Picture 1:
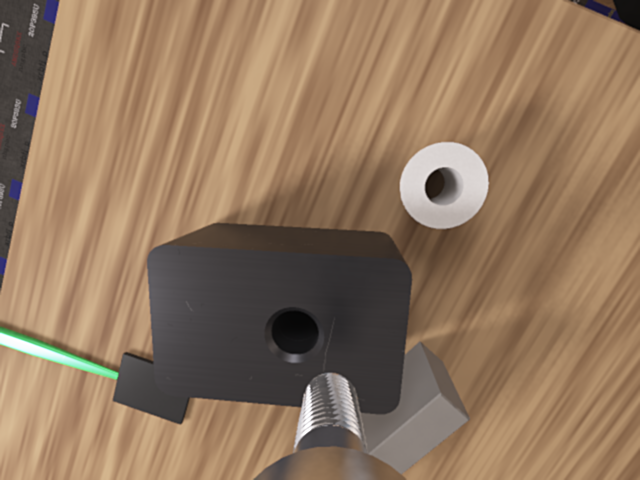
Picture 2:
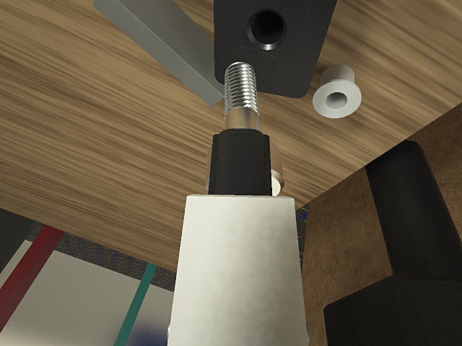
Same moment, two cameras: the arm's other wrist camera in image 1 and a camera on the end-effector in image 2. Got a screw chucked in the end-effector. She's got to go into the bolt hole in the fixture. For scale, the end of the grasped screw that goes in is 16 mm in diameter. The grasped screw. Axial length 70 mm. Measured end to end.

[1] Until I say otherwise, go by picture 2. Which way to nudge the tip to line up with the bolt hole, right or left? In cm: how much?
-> 0.53 cm right

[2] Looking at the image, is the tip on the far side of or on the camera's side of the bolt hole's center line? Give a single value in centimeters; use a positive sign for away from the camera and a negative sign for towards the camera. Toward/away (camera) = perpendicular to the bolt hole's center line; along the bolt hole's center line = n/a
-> 1.58

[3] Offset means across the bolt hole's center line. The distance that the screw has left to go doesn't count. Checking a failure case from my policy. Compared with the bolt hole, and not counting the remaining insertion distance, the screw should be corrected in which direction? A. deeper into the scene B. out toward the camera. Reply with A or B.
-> B

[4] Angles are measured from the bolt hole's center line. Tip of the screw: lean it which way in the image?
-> Right

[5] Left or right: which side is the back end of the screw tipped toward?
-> Right

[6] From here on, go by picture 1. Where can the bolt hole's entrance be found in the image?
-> (294, 335)

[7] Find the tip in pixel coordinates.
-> (330, 398)

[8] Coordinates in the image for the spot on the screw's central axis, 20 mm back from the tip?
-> (330, 432)

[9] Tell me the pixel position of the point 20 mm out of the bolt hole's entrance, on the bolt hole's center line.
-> (283, 367)

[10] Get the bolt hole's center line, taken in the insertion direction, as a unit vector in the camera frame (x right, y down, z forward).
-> [0.08, -0.21, 0.98]

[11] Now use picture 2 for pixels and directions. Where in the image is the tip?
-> (239, 73)

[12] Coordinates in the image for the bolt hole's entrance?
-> (266, 30)

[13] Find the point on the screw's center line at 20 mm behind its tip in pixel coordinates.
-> (241, 100)

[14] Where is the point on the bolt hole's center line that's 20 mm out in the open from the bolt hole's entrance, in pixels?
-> (259, 50)

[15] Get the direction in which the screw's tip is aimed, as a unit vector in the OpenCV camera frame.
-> [-0.01, -0.84, 0.55]

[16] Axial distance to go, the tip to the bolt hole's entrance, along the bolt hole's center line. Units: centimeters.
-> 2.04 cm

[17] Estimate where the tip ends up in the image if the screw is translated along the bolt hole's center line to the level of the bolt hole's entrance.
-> (247, 53)

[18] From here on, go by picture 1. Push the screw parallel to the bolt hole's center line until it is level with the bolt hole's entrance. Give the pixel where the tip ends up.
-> (333, 361)

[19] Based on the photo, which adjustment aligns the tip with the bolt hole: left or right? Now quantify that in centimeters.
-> 1.53 cm left

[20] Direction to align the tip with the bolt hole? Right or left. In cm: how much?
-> 1.53 cm left

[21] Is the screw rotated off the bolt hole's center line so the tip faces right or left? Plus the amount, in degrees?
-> 0°
